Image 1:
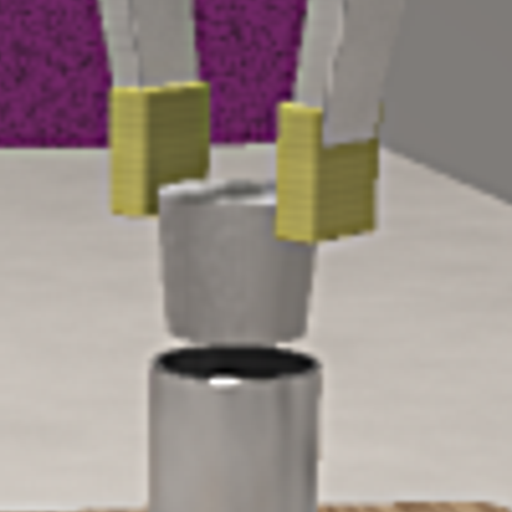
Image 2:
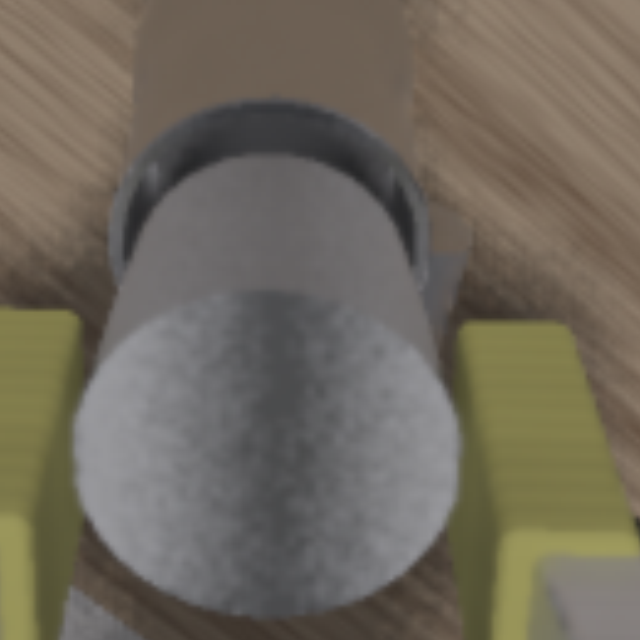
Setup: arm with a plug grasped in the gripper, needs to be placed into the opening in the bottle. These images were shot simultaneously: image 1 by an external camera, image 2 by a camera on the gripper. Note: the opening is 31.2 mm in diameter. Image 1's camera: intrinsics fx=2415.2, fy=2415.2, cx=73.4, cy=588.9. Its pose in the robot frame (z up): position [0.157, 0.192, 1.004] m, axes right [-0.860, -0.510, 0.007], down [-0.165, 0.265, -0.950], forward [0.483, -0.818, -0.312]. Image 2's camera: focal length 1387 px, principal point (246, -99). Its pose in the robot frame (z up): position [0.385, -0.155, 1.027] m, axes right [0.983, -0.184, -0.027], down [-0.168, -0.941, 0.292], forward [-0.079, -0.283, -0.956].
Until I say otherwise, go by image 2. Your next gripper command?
It's lined up and straight, so push it straight in.
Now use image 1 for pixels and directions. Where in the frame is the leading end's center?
(235, 331)
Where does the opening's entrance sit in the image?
(236, 361)
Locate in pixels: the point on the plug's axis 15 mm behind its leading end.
(237, 256)
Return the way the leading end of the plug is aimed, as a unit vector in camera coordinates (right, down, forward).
[-0.01, 0.95, 0.31]
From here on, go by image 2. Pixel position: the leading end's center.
(269, 277)
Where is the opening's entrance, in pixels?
(269, 246)
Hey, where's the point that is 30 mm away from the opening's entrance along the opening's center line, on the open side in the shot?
(265, 433)
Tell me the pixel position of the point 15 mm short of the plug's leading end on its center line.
(267, 368)
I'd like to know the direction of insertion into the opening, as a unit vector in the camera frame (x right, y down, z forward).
[0.03, -0.29, 0.96]
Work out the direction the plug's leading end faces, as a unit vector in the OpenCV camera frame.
[0.03, -0.29, 0.96]
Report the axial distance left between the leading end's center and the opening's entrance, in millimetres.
6.2
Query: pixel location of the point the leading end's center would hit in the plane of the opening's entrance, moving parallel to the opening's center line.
(270, 244)
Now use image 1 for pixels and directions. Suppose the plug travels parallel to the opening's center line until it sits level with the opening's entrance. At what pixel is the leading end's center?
(234, 361)
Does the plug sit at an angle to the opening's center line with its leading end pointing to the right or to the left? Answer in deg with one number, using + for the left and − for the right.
0
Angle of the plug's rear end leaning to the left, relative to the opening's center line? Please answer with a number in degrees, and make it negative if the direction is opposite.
0
